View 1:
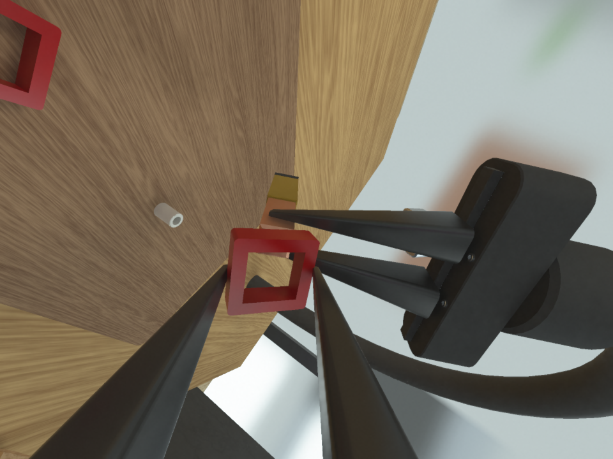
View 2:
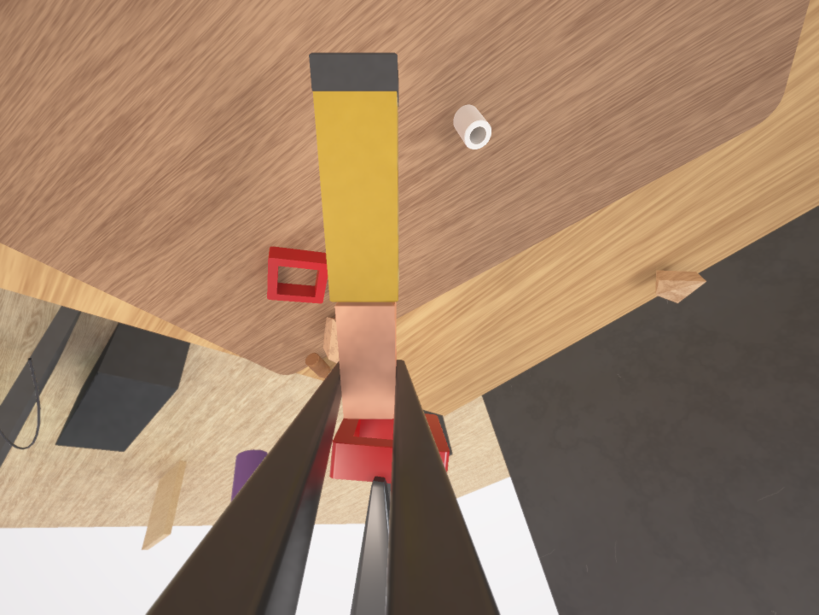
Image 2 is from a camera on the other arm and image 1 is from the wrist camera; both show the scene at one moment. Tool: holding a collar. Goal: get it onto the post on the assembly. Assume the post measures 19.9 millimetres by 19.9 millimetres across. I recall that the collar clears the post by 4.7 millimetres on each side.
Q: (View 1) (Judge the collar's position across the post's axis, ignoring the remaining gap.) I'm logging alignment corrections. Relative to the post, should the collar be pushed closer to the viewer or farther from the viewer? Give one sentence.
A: It should be pushed closer to the viewer.
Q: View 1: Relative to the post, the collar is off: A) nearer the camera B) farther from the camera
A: B
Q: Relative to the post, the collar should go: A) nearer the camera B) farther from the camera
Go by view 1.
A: A
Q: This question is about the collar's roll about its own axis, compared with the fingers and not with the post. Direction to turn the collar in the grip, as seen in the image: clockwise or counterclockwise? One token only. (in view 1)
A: counterclockwise
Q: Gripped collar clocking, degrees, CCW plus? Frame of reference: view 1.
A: -9°
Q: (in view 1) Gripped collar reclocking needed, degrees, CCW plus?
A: +9°
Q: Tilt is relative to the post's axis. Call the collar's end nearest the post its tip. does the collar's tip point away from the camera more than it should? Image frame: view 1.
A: yes
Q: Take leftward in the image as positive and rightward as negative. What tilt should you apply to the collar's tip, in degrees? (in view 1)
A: -20°
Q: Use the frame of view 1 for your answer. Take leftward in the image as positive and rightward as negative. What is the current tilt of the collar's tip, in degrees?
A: 20°
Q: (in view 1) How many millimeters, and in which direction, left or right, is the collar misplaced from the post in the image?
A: 1.2 mm, left
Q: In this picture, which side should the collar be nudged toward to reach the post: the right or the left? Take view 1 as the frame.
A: It should be nudged toward the right.
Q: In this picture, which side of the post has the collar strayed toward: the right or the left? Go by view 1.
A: It has strayed toward the left.
